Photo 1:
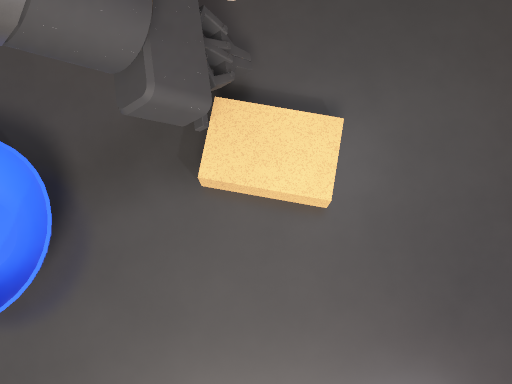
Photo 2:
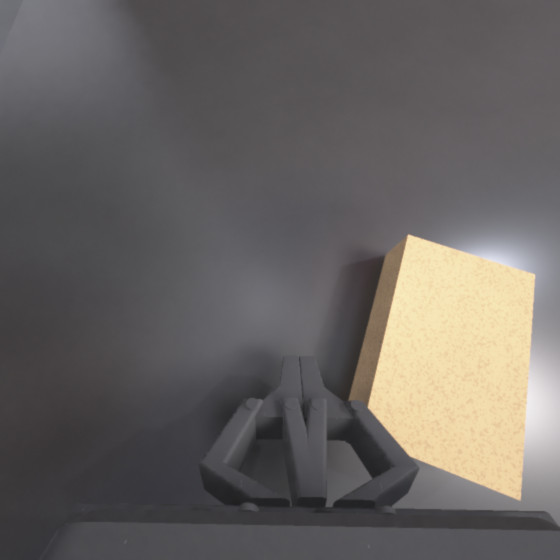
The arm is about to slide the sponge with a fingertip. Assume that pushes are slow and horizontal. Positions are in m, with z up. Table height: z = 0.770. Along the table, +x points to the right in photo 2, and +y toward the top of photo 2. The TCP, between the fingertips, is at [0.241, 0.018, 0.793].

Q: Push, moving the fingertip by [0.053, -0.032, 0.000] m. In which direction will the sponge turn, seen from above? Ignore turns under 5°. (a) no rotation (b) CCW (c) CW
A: b

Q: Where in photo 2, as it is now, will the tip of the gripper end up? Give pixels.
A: [412, 436]

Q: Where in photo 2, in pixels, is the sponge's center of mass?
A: [437, 348]
